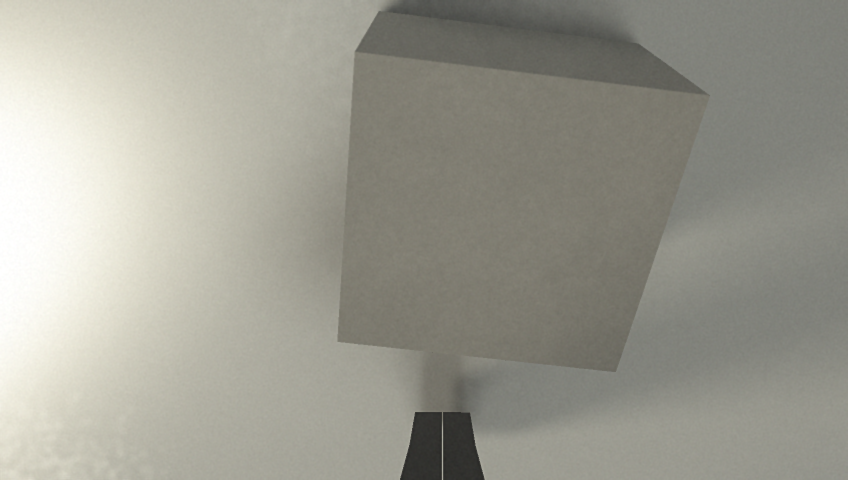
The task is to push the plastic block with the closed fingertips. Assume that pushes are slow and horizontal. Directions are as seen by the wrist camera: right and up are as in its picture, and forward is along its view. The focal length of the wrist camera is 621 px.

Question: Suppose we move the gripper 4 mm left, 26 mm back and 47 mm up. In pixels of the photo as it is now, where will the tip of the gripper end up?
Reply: [421, 185]

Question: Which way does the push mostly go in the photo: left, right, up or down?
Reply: up

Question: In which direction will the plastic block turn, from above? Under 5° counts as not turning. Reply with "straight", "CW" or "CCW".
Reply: CW

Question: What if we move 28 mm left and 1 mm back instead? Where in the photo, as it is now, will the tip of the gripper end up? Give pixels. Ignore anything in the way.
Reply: [300, 438]

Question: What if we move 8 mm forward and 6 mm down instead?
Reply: [441, 455]
